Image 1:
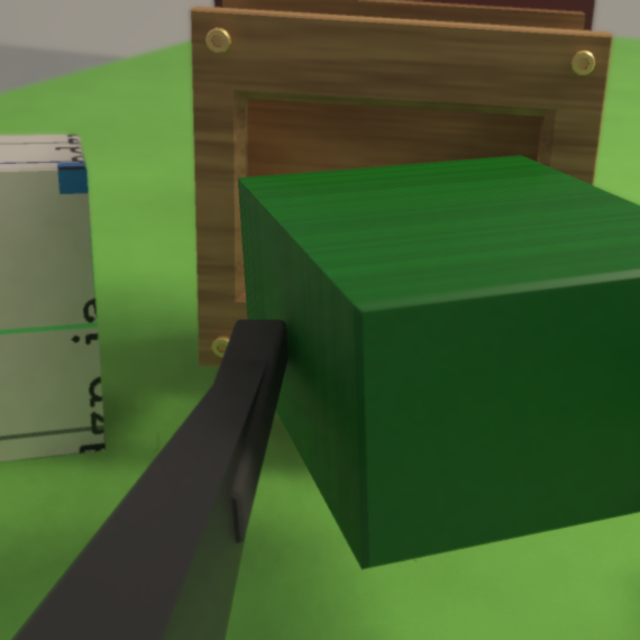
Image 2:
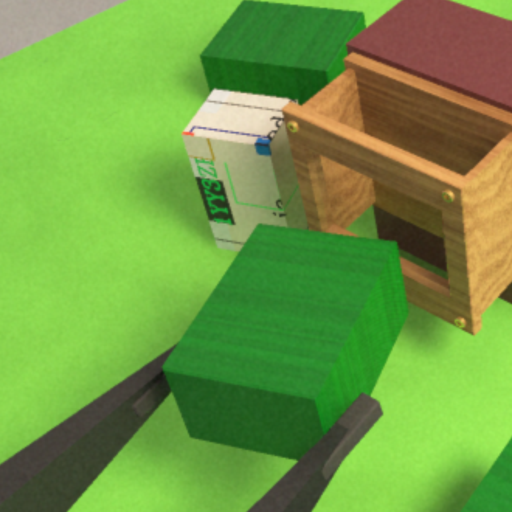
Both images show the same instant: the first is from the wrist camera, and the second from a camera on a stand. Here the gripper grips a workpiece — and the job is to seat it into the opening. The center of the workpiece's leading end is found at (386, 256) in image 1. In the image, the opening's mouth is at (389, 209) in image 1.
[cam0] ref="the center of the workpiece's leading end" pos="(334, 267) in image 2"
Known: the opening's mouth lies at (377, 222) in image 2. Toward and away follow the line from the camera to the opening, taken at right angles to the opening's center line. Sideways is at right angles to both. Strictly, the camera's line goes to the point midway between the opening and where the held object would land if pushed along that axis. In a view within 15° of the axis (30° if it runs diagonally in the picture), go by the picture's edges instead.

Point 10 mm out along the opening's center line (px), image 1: (388, 223)
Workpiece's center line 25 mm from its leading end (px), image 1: (433, 297)
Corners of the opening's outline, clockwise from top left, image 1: (243, 100), (545, 118), (524, 309), (244, 293)
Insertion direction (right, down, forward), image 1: [0.00, -0.39, 0.92]
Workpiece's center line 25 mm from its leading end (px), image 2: (307, 314)
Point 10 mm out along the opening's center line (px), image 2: (360, 238)
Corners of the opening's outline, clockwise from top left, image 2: (308, 153), (437, 212), (446, 292), (325, 231)
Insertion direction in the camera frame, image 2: [0.61, -0.59, 0.52]
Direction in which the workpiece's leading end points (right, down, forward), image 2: [0.33, -0.63, 0.70]
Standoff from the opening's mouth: 24.8 mm
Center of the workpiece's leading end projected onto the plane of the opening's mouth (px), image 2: (377, 226)
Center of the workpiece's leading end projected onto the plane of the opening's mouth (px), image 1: (389, 217)

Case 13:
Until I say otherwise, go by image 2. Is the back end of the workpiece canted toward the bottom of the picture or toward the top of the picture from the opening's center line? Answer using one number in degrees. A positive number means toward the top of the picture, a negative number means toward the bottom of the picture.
-13

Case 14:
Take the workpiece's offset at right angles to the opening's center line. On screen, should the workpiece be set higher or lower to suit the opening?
higher

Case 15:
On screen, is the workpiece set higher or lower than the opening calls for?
lower

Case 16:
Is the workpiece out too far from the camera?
Yes

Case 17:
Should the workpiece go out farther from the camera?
No

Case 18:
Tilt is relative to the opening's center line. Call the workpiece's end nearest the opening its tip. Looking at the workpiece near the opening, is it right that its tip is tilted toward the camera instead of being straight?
No

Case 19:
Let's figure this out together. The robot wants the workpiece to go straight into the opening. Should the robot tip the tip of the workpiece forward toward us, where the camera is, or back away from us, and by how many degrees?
Forward toward us, 15 degrees.

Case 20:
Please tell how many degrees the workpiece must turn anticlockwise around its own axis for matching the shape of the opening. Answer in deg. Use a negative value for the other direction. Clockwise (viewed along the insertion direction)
-3

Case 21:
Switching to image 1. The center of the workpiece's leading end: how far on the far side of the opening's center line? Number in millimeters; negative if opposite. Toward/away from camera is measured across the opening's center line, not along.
1.9

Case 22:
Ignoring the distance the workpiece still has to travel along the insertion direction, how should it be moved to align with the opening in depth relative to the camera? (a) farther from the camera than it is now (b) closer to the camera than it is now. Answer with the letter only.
b
